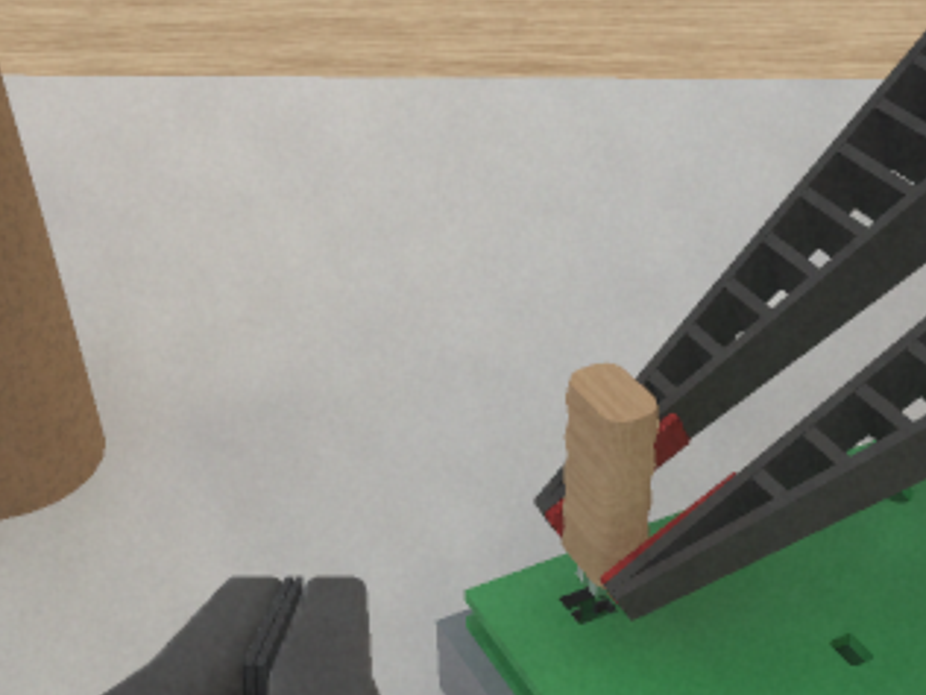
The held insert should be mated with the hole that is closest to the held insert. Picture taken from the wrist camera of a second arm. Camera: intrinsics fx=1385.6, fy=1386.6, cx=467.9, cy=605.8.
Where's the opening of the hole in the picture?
x=587, y=604
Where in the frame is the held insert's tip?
x=601, y=583
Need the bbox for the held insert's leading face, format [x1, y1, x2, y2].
[580, 569, 623, 597]
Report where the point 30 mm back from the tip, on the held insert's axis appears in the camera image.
x=610, y=439
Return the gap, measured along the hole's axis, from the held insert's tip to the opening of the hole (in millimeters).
6.4 mm
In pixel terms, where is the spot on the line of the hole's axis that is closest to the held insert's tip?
x=589, y=576
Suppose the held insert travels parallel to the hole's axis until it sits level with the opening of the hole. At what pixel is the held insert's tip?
x=600, y=610
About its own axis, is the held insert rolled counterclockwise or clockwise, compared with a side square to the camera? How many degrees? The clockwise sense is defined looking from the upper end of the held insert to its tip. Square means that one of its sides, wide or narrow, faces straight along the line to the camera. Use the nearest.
counterclockwise, 33°
